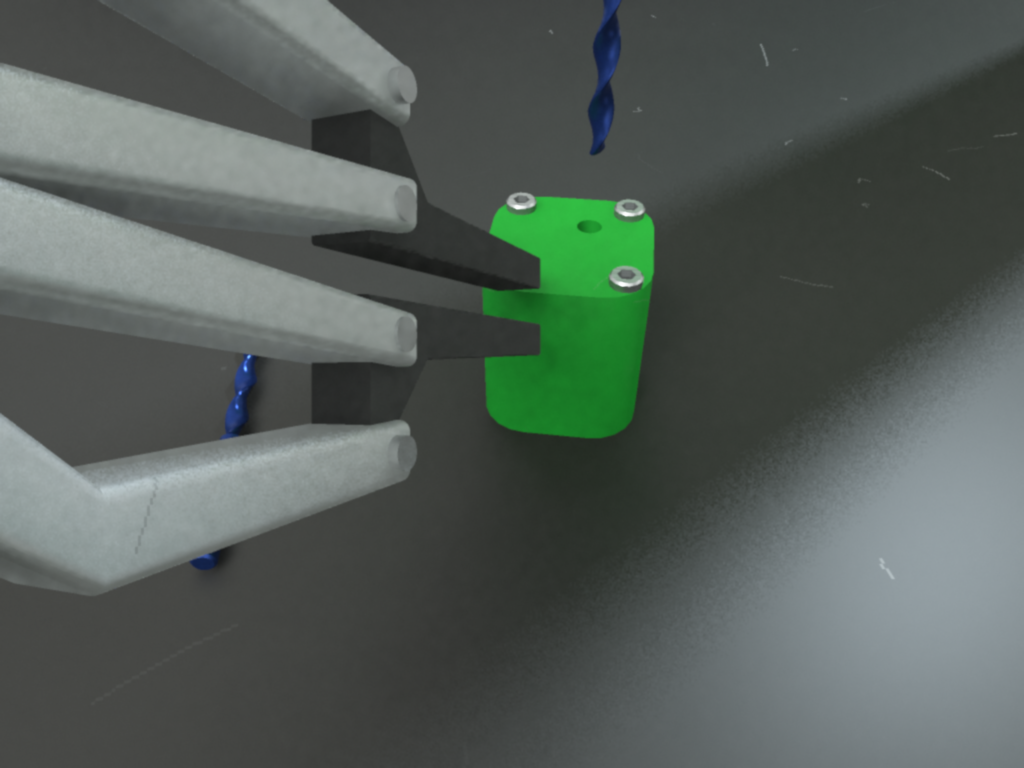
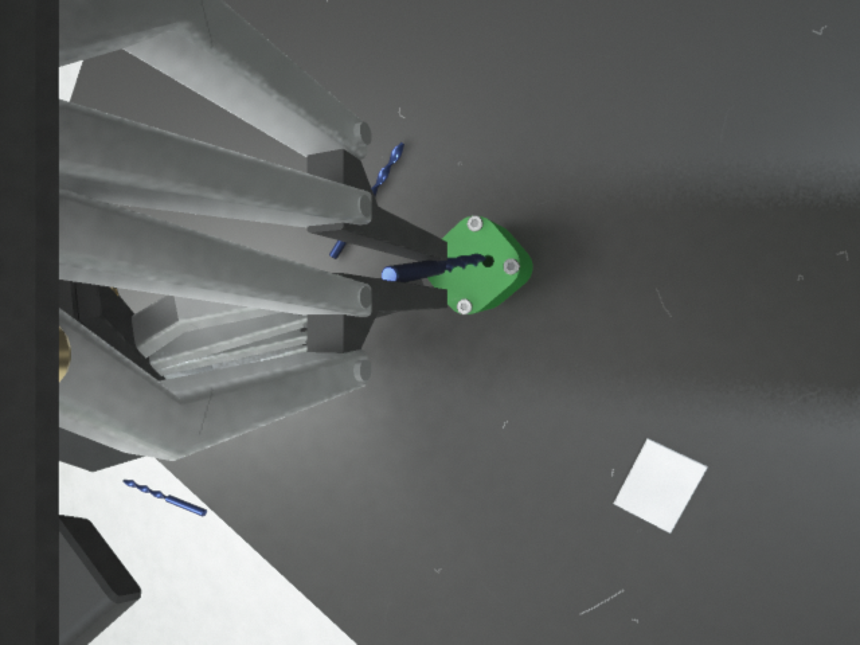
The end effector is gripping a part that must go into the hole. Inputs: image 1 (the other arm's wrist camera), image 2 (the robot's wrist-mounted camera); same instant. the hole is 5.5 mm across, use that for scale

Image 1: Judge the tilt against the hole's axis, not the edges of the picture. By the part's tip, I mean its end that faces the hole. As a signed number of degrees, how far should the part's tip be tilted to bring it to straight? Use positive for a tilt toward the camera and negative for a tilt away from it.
+7.3°

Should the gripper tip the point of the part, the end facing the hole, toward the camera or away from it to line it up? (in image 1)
Toward the camera
